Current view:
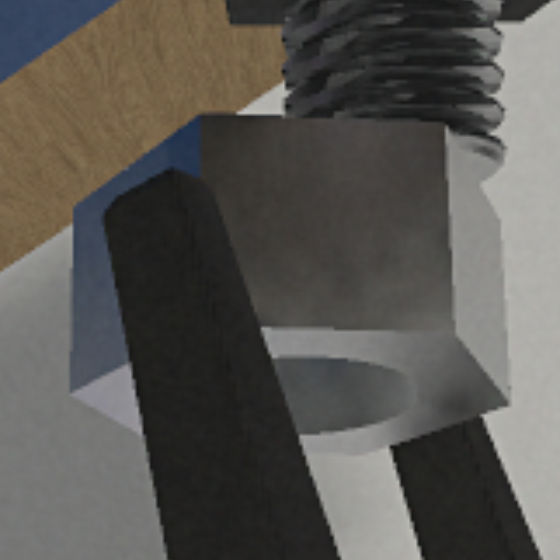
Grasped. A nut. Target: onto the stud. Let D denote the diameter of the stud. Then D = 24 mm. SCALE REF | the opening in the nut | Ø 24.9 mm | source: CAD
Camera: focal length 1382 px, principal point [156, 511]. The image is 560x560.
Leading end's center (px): [289, 211]
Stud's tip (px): [393, 175]
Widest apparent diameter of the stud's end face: 206 px
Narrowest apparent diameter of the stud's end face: 51 px
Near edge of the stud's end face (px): [397, 148]
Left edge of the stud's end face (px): [291, 181]
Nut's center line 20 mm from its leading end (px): [292, 395]
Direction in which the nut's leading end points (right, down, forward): [0.00, -0.97, 0.24]
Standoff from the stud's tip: 4.7 mm
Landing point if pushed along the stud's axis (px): [288, 165]
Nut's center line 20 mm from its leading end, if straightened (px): [293, 404]
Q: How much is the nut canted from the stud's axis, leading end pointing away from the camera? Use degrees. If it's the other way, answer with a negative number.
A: 13
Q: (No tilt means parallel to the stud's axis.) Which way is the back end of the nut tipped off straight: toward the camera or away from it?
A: The back end is tipped toward the camera.
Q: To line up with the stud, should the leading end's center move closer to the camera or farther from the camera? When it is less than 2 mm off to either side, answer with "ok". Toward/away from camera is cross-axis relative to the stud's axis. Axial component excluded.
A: Farther
